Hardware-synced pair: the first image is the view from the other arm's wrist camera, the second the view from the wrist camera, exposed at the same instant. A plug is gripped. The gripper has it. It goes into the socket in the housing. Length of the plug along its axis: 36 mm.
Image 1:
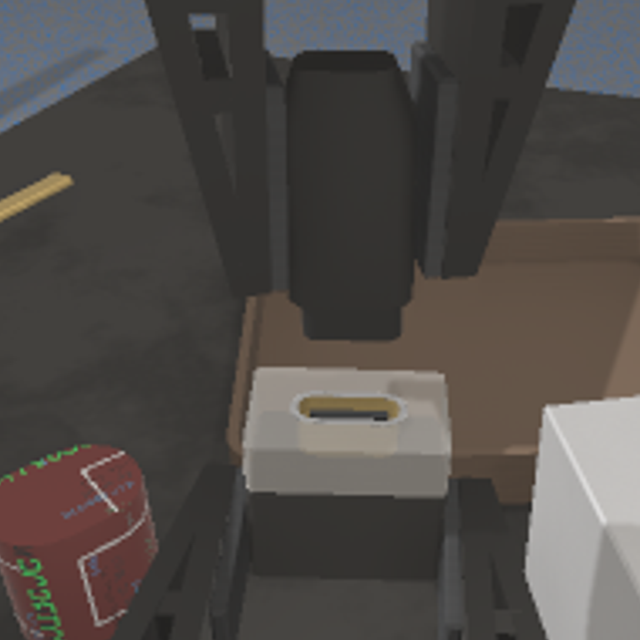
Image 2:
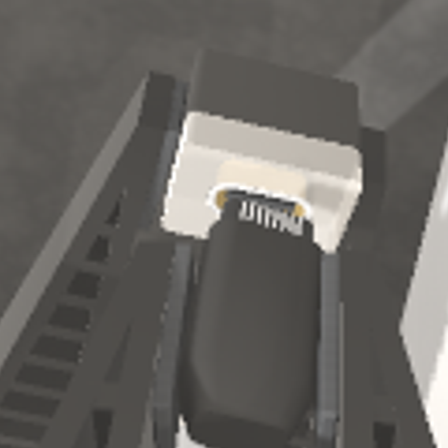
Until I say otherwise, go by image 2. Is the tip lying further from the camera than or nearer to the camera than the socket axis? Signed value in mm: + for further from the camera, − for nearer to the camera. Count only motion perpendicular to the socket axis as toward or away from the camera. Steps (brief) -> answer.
Image 2: tip at (268, 218), socket at (260, 206)
Image 1: tip at (352, 332), socket at (349, 408)
Let g be the gap along the axis, d the offset away from image 2's camera, and s the offset to the right in image 2
s ≈ 1.3 mm
In image 2 it looks 1.5 mm out along the axis: 0.69 g + 0.73 d = 1.5
In image 1 it looks 10.0 mm out along the axis: 0.79 g - 0.6 d + 0.12 s = 10.0
Solving: g = 8.2 mm, d = -5.7 mm
Final answer: -5.7
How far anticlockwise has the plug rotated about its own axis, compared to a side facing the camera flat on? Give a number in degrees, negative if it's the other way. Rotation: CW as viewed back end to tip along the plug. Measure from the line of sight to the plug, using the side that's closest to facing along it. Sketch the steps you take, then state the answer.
Across its tip, its midline runs from (222, 205) to (313, 231)
Square to the camera, that would run from (221, 211) to (315, 224)
So it's rolled about 11° clockwise
Final answer: -11
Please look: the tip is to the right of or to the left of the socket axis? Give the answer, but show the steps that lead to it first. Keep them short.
Tip at (268, 218), socket at (260, 206)
Gap along the axis ≈ 8.1 mm
Pushed straight in, it lands at (270, 178)
Its miss has a component of 8.7 px to the right
Scale that way ≈ 6.93 px/mm
Offset = 8.7 / 6.93 = 1.3 mm
Final answer: Right
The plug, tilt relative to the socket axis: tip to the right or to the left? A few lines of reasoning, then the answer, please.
Tip at (268, 218)
30 mm back along its center line: (243, 396)
If it were straight, that would be at (256, 397)
The difference has a component of 13.0 px to the left
At about 8.62 px/mm, that's 13.0 / 8.62 = 1.5 mm
Its back end leans asin(1.5 / 30) = 3° that way, so its tip points to the right
Final answer: Right
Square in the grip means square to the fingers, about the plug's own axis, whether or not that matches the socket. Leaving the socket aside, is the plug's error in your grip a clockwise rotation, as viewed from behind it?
Yes
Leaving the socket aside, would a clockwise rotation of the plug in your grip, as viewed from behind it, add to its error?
Yes
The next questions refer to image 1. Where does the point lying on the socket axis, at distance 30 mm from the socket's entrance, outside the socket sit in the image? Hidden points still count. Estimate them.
(354, 198)
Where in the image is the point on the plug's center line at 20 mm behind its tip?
(348, 192)
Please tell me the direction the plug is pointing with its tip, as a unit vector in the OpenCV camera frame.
[0.01, 0.79, 0.62]
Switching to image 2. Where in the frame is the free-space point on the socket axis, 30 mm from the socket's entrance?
(248, 370)
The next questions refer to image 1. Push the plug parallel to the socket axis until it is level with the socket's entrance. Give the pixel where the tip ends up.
(350, 382)
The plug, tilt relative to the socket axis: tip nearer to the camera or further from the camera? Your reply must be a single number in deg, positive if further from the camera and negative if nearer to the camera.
1
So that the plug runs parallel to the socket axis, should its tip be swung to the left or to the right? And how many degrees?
3° left
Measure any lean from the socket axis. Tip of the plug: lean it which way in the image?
Left
